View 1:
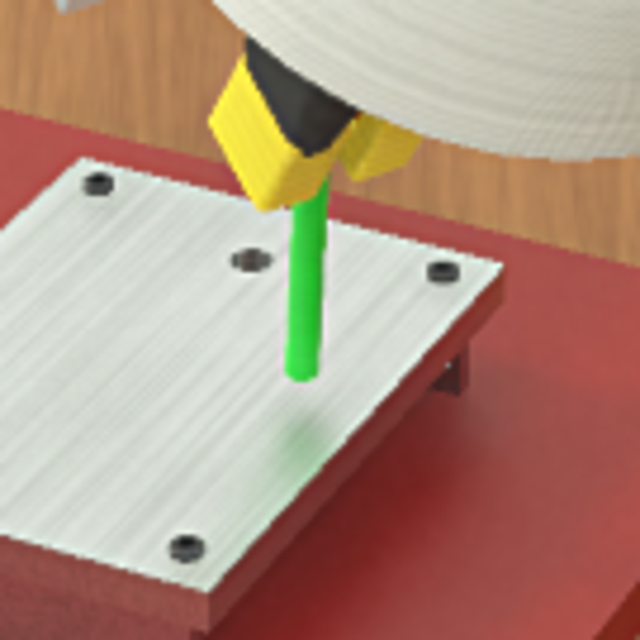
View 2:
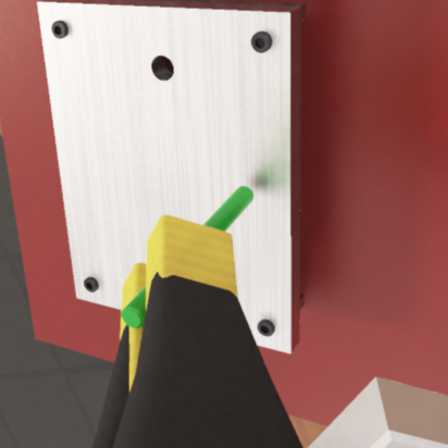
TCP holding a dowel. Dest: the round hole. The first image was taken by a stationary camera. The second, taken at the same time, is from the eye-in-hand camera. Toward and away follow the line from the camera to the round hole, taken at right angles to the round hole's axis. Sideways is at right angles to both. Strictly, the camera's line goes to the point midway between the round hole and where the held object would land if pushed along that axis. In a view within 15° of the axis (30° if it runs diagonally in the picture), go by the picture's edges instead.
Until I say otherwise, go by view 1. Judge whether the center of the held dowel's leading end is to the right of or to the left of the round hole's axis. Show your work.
Tip at [302, 374], round hole at [251, 260]
Gap along the axis ≈ 2.9 mm
Pushed straight in, it lands at [302, 396]
Its miss has a component of 49.7 px to the right
Scale that way ≈ 8.64 px/mm
Offset = 49.7 / 8.64 = 5.8 mm
=> Right

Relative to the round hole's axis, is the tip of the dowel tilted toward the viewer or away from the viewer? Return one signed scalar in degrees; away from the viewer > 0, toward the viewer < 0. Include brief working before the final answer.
If it were straight, the dowel would be seen about 58° from end-on
It's seen about 55° from end-on
Its rear end leans 58 - 55 = 3° toward the viewer, so its tip points away from the viewer
=> +3

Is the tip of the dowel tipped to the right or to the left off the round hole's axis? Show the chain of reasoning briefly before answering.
Tip at [302, 374]
20 mm back along its center line: [308, 225]
If it were straight, that would be at [301, 221]
The difference has a component of 7.4 px to the right
At about 8.98 px/mm, that's 7.4 / 8.98 = 0.8 mm
Its rear end leans asin(0.8 / 20) = 2° that way, so its tip points to the left
=> Left

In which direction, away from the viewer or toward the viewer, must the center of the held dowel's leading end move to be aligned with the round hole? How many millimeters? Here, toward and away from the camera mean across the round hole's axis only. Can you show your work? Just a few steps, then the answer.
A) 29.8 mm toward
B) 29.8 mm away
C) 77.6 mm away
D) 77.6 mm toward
View 1: tip at [302, 374], round hole at [251, 260]
View 2: tip at [245, 194], round hole at [162, 68]
Let g be the gap along the axis, d the offset away from view 1's camera, and s the offset to the right in view 1
s ≈ 5.8 mm
In view 1 it looks -13.0 mm out along the axis: 0.86 g + 0.52 d = -13.0
In view 2 it looks 29.9 mm across the axis (down is positive): -1.0 d + 0.01 s = 29.9
Solving: g = 2.9 mm, d = -29.8 mm
=> B
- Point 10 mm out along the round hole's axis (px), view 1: [250, 187]
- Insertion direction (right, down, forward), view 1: [-0.05, 0.91, 0.42]
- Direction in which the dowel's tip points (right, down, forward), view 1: [-0.09, 0.89, 0.45]
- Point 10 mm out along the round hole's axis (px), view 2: [136, 82]
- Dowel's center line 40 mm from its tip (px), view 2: [154, 293]
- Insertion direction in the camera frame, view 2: [0.53, -0.42, 0.74]
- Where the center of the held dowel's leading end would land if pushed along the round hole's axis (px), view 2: [251, 188]
